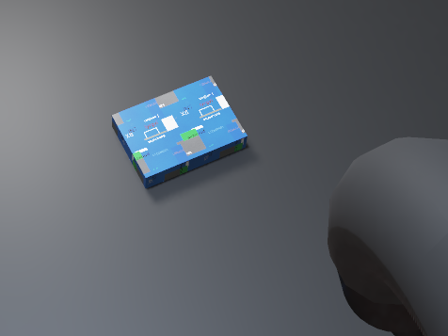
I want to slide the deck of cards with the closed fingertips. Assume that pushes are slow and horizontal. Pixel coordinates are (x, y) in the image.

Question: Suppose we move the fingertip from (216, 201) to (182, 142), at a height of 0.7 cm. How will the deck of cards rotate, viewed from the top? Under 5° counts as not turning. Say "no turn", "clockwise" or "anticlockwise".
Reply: no turn
